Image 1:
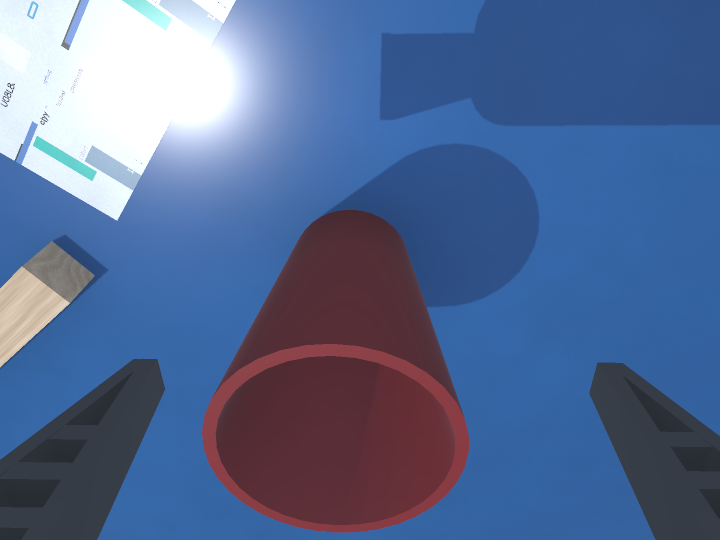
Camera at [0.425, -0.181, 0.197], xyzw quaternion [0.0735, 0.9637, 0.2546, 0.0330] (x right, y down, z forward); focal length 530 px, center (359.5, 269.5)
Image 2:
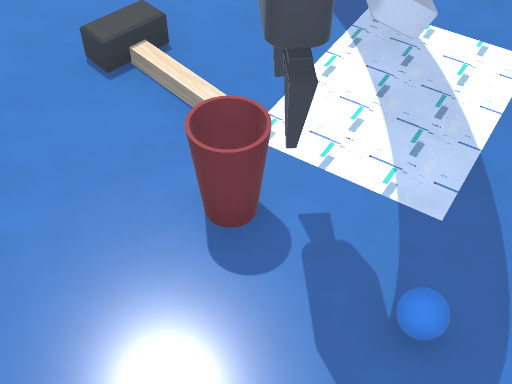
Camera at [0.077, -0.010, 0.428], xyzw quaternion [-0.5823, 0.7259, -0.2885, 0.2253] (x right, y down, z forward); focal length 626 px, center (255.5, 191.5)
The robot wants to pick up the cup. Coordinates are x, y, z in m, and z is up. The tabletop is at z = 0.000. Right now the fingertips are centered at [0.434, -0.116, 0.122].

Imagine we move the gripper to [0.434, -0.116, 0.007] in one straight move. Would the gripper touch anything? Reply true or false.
true

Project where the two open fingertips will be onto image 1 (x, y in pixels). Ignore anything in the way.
[268, 170] and [483, 170]

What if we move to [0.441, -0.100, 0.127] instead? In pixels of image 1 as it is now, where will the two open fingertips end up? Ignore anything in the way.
[146, 454] and [561, 460]

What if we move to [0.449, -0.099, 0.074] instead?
[189, 311] and [473, 313]

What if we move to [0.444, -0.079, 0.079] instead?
[224, 377] and [500, 379]

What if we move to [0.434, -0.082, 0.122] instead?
[213, 491] and [584, 496]
